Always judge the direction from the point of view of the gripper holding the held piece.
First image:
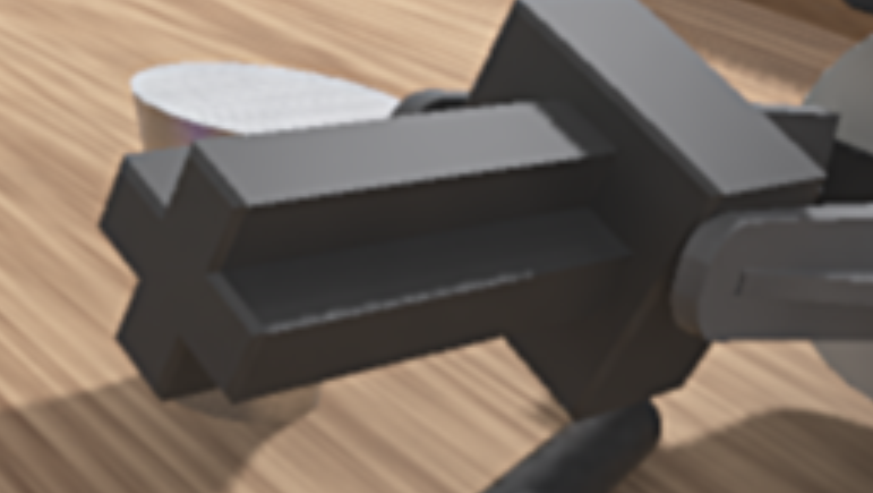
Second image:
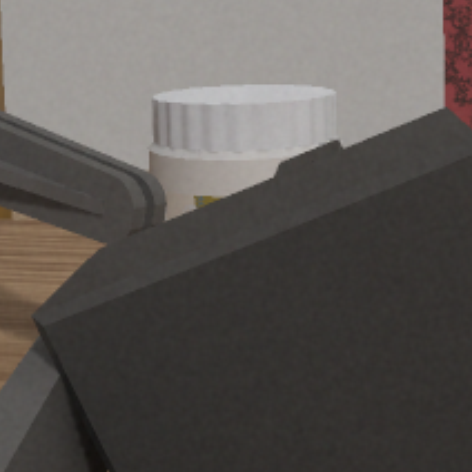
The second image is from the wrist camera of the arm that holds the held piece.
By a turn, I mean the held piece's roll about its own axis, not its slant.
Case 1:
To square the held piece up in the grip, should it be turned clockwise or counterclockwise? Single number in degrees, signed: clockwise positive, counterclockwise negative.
21
